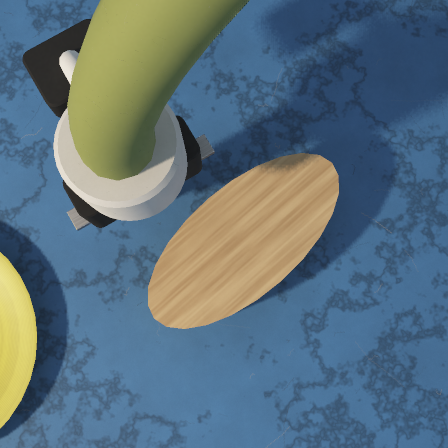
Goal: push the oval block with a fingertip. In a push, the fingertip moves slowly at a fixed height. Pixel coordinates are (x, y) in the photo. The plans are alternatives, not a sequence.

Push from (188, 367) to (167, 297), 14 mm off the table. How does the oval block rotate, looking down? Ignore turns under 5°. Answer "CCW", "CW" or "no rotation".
CW

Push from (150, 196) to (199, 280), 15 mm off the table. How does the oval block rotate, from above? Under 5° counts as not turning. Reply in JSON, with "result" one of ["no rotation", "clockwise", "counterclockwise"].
{"result": "counterclockwise"}

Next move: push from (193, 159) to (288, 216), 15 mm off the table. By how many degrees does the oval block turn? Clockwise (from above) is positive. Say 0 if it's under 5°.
34

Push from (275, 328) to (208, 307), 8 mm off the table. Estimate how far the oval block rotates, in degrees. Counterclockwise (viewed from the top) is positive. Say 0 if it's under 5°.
-21
